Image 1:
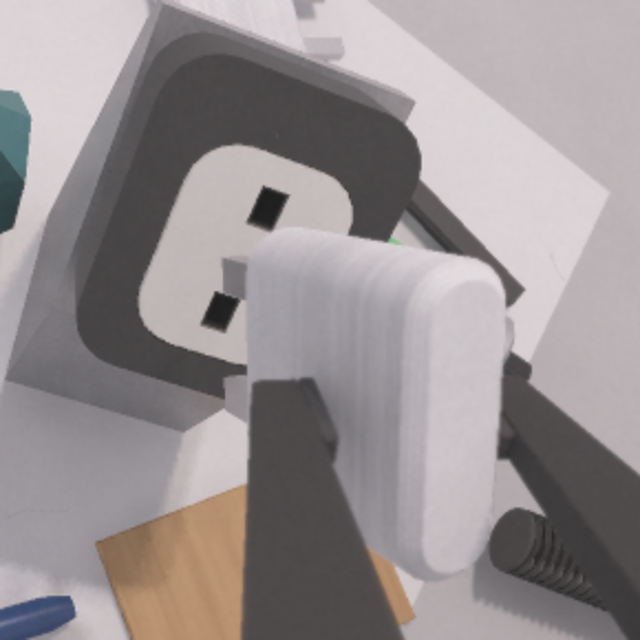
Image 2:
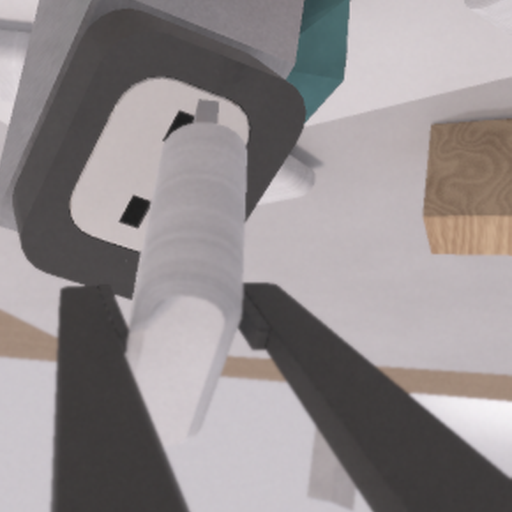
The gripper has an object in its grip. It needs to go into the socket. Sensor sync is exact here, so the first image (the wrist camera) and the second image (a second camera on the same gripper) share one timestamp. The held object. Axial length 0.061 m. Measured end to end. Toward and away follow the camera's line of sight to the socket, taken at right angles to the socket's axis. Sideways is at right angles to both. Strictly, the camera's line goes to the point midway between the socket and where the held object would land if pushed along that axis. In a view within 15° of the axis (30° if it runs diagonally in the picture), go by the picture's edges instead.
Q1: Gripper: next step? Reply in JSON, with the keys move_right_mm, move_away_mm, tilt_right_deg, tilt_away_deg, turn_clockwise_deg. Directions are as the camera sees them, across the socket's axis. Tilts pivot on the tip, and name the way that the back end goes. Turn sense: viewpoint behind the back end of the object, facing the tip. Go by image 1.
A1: {"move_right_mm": 6.5, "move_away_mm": -6.7, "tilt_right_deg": -22, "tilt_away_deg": 6, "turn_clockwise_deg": 20}

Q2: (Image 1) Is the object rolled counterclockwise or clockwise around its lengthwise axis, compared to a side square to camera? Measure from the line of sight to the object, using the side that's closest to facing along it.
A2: counterclockwise
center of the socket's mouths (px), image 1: [243, 262]
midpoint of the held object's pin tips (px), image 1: [232, 333]
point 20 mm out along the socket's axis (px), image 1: [262, 306]
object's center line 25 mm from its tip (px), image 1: [305, 365]
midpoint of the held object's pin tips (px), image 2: [195, 157]
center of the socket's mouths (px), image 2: [157, 172]
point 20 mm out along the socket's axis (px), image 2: [182, 210]
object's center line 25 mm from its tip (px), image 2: [186, 232]
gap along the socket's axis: 12 mm
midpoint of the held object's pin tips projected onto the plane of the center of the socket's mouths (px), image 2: [178, 136]
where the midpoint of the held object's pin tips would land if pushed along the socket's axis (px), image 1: [222, 304]
